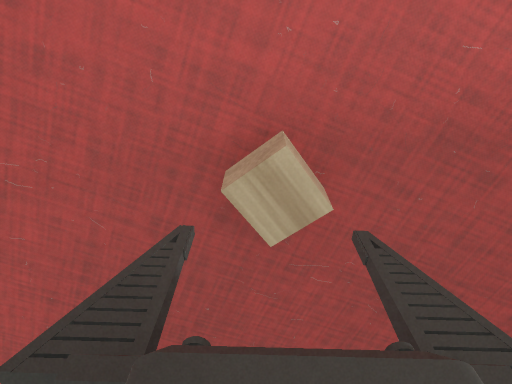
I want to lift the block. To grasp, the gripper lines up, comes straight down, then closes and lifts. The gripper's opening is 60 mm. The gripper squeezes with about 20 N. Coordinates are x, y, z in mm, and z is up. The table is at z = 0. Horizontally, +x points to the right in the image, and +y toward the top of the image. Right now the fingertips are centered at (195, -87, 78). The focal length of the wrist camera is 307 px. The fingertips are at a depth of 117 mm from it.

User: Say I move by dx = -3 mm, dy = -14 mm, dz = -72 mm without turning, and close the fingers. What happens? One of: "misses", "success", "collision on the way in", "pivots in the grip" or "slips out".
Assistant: collision on the way in

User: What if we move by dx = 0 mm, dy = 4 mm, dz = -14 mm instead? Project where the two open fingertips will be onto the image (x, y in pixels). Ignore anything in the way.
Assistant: (199, 202) and (344, 207)

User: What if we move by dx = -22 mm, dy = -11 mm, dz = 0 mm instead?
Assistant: (140, 253) and (292, 257)
